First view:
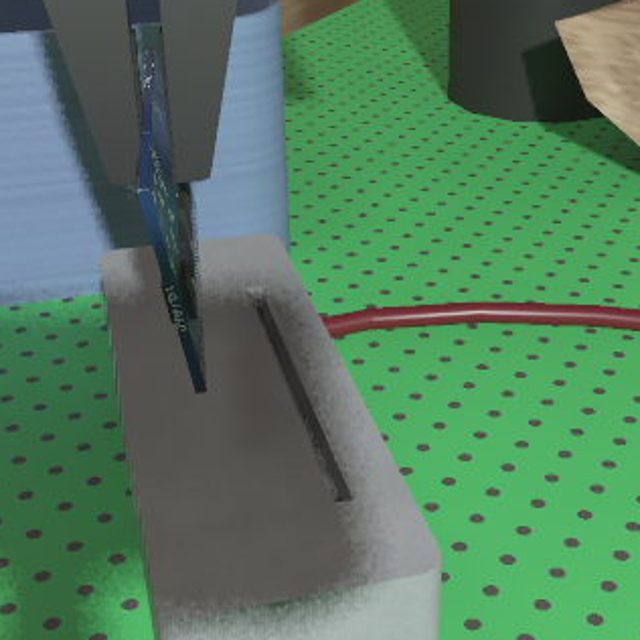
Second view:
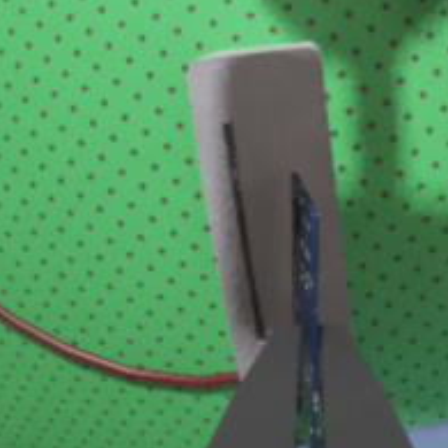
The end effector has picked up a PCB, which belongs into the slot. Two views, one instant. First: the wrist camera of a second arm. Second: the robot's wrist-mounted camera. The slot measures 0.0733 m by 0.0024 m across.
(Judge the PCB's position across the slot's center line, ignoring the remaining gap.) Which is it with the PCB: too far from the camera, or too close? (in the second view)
Too far from the camera, 6.8 mm.
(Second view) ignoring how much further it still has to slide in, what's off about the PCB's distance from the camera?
it's too far
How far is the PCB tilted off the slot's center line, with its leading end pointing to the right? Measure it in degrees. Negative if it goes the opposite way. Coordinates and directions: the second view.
-9
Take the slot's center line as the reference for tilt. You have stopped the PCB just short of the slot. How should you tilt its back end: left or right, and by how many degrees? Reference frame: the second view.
Left, 9°
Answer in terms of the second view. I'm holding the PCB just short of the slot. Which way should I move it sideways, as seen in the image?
Left.
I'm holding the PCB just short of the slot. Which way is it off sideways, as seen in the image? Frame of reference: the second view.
Right.
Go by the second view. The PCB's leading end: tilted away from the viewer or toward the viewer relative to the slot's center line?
away
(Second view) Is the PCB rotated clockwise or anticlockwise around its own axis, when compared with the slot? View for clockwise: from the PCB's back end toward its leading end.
clockwise
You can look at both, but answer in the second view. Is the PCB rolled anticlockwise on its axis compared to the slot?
no
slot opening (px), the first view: (293, 377)
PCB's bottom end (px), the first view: (196, 285)
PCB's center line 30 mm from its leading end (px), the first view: (150, 120)
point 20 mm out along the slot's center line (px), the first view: (288, 271)
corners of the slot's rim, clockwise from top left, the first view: (250, 291), (262, 289), (352, 493), (336, 496)
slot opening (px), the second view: (244, 242)
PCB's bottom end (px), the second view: (294, 293)
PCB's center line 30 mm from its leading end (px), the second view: (313, 352)
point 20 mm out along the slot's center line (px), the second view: (235, 272)
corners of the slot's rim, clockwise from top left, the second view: (222, 127), (231, 126), (265, 340), (257, 340)
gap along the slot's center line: 14.2 mm
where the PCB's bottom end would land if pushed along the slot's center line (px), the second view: (296, 271)
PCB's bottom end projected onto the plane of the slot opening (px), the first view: (202, 358)
